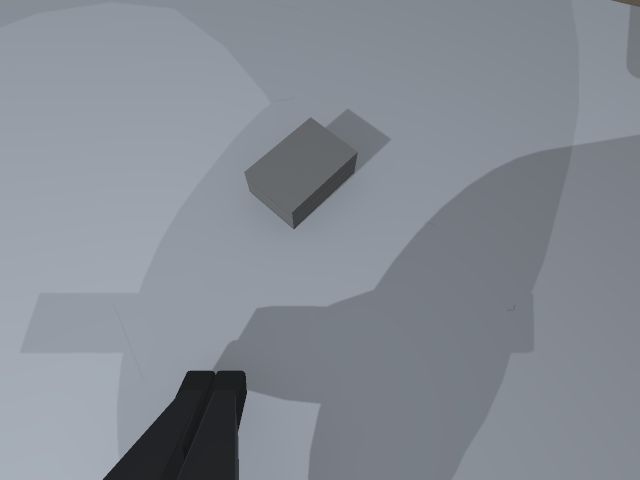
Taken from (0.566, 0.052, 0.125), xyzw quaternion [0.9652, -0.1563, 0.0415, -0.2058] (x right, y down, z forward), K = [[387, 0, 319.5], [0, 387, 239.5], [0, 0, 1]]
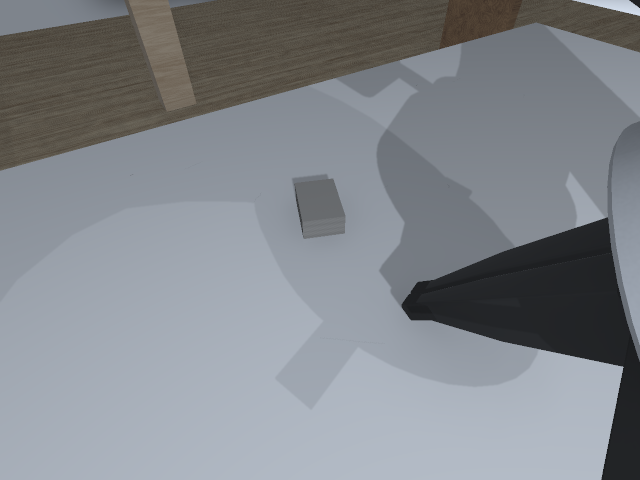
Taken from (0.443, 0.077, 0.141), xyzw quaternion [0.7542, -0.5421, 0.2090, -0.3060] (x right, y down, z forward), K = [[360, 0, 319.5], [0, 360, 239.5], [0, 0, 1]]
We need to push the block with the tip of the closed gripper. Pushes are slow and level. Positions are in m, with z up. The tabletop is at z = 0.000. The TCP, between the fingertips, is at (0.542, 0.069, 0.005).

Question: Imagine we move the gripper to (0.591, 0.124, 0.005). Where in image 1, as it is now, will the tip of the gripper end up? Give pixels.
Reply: (318, 182)

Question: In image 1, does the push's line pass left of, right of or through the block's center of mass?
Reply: Right of it

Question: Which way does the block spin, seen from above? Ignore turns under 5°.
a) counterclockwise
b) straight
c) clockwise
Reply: a

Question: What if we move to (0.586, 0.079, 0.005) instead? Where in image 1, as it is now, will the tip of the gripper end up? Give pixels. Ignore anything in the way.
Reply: (350, 304)

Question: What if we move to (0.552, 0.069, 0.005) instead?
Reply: (252, 370)

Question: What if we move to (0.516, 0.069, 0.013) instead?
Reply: (112, 414)
